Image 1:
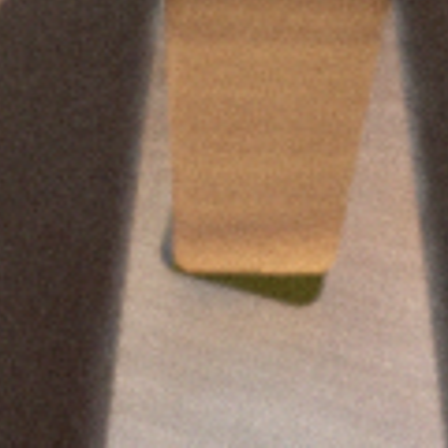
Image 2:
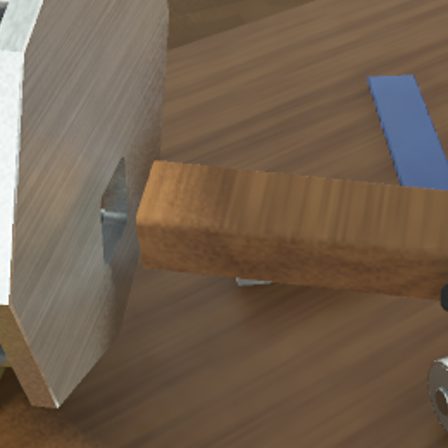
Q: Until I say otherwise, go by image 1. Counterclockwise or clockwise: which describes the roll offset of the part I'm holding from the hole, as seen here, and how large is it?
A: Counterclockwise, 15°.
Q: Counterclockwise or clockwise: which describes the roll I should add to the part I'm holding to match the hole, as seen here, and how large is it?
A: Clockwise, 15°.
